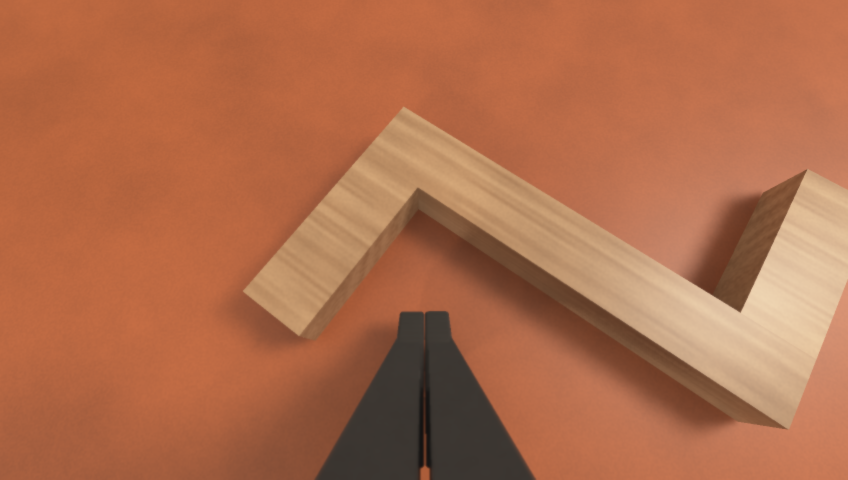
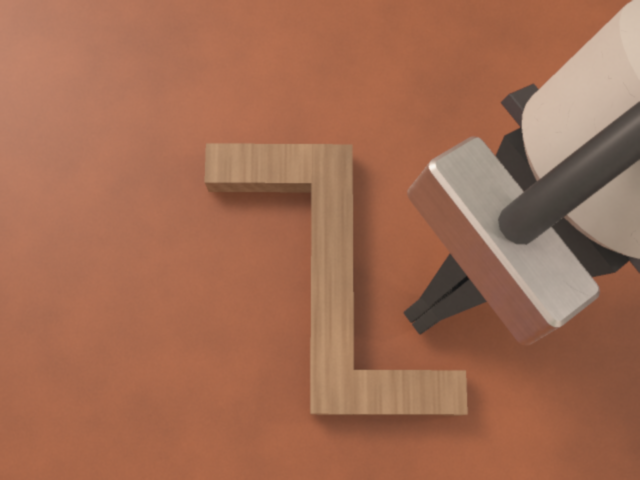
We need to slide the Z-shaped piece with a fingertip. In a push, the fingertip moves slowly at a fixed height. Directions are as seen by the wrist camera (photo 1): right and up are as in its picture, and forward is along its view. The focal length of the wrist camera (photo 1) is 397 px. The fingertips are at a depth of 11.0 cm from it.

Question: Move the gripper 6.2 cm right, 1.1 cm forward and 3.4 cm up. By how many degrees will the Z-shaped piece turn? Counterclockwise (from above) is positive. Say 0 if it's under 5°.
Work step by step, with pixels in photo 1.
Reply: The push goes from (424, 342) to (628, 220).
In photo 1, it goes mostly right.
The center of mass is at (561, 255).
The push's line passes through the center of mass.
Pushing right, through the center of mass, slides it with almost no turn.
Answer: 0

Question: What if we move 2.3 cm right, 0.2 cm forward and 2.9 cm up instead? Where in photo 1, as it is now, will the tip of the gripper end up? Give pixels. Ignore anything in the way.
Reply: (506, 239)

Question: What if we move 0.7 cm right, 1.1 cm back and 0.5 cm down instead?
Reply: (453, 372)
